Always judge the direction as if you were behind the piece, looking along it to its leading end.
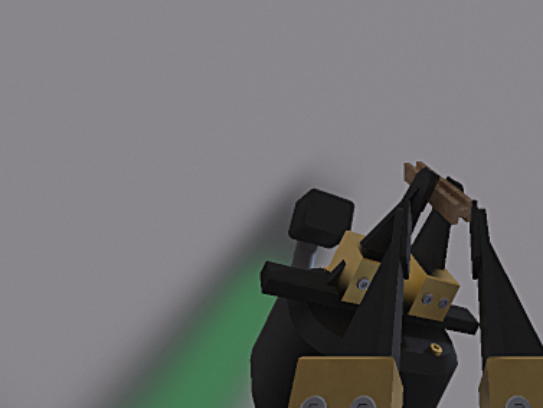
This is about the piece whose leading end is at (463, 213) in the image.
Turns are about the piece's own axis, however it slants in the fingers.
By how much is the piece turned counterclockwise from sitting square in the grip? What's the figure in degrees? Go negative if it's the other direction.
-27

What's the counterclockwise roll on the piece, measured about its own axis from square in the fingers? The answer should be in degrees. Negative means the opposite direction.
-27
